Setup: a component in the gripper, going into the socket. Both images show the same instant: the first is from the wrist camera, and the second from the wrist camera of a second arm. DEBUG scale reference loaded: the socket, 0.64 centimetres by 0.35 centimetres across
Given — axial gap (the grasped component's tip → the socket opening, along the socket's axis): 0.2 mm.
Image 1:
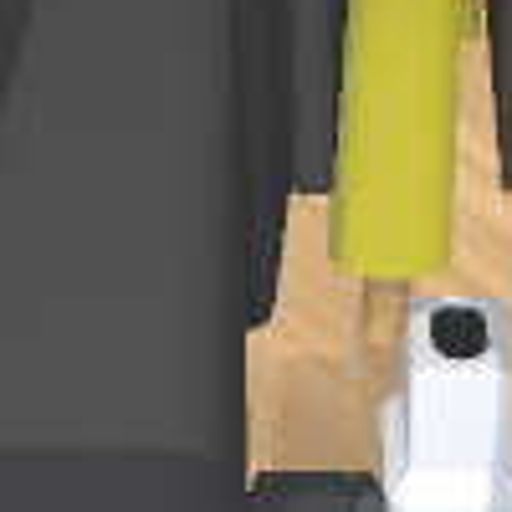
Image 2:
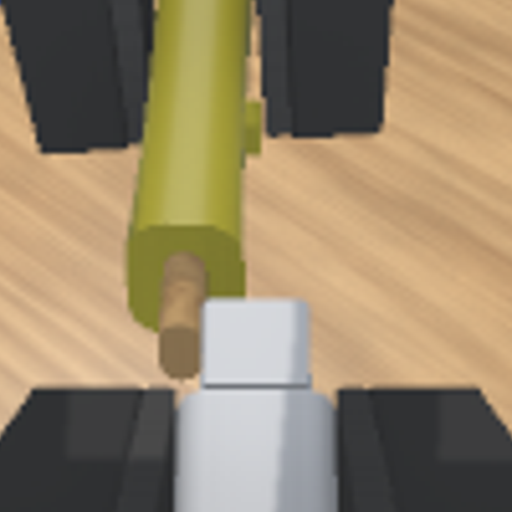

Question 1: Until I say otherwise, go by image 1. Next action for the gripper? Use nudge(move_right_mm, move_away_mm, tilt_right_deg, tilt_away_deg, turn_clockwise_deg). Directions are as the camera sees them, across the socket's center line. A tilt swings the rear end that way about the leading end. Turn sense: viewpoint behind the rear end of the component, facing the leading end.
nudge(5.5, -0.3, -2, 0, 0)
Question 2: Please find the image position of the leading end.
(383, 323)
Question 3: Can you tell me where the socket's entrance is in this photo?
(458, 331)
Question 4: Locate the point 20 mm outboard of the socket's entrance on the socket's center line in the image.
(470, 84)
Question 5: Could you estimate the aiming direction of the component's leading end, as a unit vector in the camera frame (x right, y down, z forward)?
[-0.06, 0.94, 0.32]
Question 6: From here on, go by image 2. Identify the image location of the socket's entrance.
(256, 347)
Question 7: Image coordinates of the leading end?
(180, 353)
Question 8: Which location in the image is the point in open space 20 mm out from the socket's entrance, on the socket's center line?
(256, 163)
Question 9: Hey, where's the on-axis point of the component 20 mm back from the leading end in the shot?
(193, 169)
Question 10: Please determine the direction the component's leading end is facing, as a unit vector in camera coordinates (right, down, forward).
[-0.03, 0.79, -0.61]
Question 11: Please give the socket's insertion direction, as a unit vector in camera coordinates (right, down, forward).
[0.00, 0.79, -0.61]
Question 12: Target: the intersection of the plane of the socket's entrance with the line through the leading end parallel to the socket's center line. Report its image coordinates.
(180, 355)
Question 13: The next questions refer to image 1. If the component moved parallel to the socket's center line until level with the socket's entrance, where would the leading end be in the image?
(383, 326)
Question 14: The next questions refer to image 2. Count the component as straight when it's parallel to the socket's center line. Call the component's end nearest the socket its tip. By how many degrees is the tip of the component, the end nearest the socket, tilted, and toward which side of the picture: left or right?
2° to the left
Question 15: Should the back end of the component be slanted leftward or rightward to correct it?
It should be slanted leftward.
